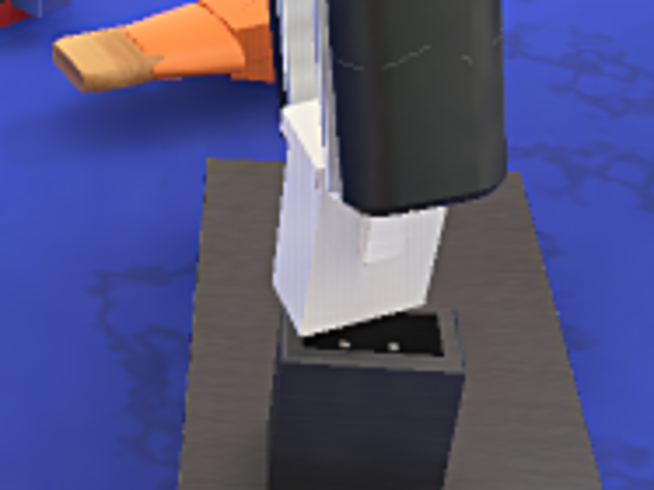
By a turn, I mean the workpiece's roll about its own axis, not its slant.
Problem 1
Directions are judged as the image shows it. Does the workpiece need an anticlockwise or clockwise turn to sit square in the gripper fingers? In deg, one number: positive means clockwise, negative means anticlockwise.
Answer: 10
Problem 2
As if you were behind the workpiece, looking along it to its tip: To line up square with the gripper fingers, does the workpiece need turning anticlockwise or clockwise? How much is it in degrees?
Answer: 10 degrees clockwise
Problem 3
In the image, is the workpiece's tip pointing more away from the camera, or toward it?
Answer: Away
